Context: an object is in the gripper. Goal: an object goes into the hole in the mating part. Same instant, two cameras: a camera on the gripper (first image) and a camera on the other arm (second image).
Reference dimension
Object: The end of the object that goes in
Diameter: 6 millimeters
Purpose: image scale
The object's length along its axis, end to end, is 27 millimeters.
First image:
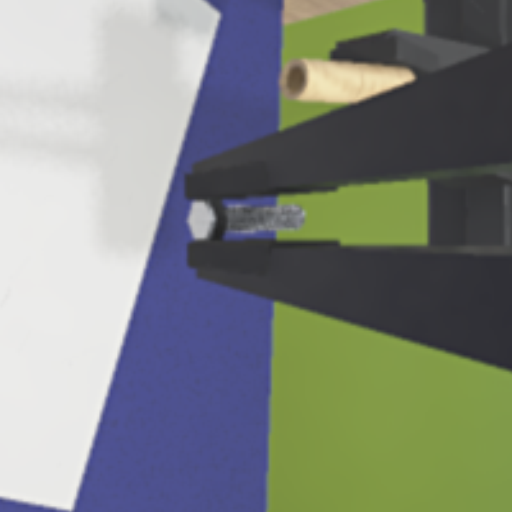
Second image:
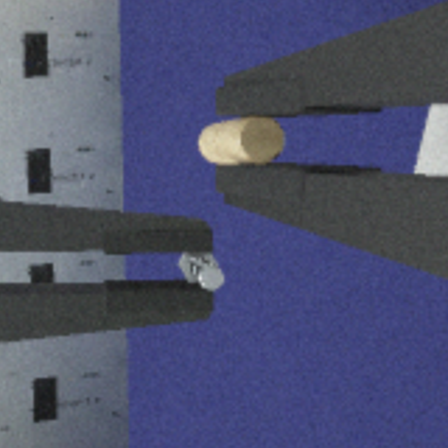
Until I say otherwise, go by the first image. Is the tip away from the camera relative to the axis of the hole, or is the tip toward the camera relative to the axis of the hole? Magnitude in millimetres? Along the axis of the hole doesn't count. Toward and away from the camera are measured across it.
toward, 6.1 mm
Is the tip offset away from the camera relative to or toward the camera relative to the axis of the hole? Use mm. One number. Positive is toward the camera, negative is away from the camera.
6.1
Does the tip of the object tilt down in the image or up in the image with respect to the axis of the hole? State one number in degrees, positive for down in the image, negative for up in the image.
0
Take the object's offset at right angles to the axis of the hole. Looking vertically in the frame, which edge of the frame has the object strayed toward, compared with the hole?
The bottom edge
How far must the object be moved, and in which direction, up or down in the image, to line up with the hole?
33.0 mm up
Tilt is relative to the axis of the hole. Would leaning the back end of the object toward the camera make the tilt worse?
No
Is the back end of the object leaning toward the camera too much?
No
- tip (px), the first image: x=297, y=217
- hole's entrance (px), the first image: x=293, y=79
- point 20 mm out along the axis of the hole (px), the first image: x=226, y=74
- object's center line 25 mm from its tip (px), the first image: x=207, y=220
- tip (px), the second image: x=212, y=278
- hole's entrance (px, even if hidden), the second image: x=218, y=143
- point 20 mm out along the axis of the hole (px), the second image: x=202, y=145
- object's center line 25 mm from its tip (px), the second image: x=197, y=264
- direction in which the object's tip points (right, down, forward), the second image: [-0.01, -0.03, -1.00]
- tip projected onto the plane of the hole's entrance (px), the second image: x=214, y=279
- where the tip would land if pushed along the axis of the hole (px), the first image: x=303, y=216
